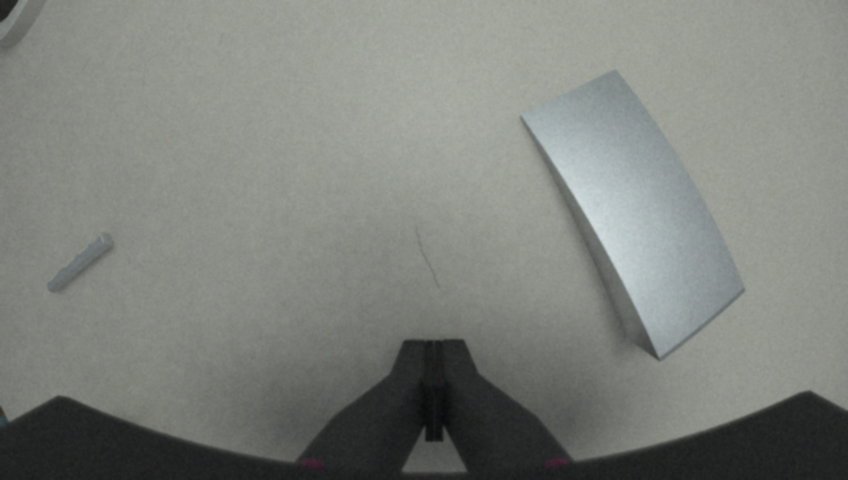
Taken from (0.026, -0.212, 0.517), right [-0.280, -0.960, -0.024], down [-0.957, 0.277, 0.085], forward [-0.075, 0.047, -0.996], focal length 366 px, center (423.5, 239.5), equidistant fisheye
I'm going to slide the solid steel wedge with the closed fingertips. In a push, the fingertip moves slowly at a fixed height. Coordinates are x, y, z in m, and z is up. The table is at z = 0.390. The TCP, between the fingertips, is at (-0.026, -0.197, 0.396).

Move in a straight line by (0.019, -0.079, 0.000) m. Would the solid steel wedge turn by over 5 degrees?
No.

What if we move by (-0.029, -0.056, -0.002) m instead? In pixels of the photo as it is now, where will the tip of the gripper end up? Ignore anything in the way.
(590, 382)

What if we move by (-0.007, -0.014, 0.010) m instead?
(481, 383)
